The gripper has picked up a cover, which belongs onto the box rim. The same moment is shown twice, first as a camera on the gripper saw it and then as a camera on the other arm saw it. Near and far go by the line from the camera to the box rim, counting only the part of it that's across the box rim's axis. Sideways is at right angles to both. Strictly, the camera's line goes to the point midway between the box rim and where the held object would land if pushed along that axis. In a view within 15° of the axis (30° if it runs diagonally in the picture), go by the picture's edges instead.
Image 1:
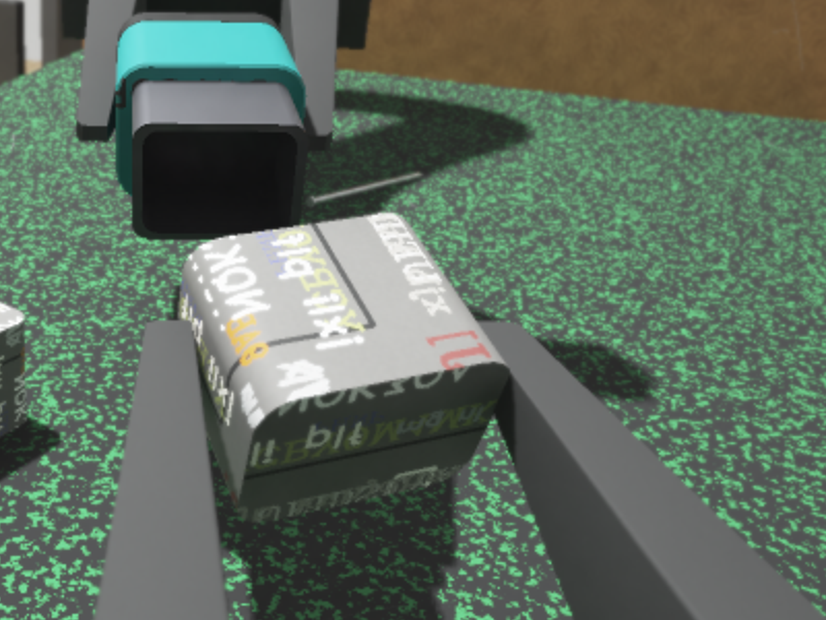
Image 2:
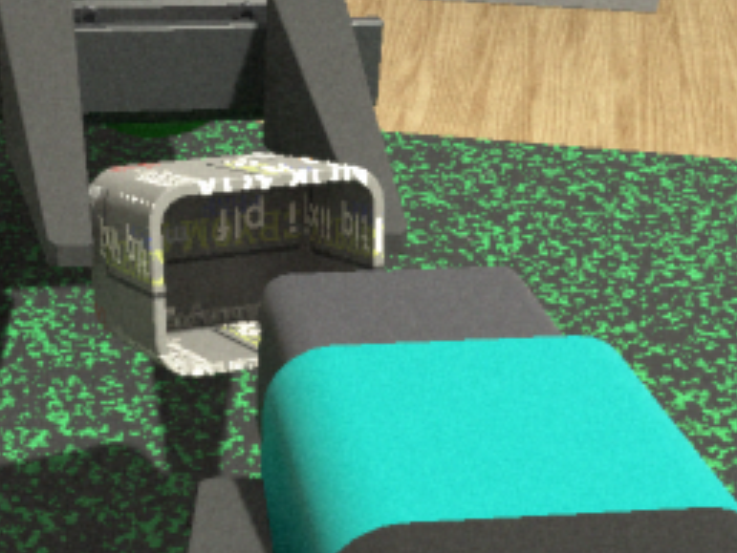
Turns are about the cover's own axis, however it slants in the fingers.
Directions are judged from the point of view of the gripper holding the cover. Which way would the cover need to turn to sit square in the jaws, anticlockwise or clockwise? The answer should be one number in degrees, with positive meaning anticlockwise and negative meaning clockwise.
2
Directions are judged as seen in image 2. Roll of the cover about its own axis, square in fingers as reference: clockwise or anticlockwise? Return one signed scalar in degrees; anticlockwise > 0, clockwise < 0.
2
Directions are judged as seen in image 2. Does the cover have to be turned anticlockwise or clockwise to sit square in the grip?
clockwise
